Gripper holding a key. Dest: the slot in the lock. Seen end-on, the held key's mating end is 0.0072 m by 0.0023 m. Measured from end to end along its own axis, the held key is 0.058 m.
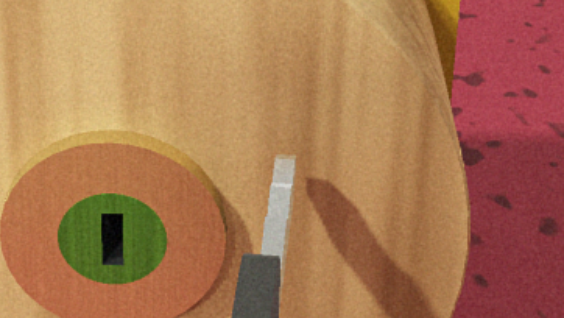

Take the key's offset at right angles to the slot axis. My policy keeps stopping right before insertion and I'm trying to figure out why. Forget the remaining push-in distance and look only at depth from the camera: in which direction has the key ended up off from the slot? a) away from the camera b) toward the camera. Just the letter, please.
b
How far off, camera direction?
12.7 mm too close to the camera.
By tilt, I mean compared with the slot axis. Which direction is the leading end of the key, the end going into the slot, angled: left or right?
right
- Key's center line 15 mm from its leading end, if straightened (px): x=288, y=241
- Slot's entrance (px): x=112, y=239
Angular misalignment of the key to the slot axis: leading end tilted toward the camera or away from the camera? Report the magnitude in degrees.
0°
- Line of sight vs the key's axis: 34°
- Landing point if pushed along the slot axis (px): x=286, y=161
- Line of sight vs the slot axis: 37°
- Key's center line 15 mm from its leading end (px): x=275, y=240
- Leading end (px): x=286, y=162
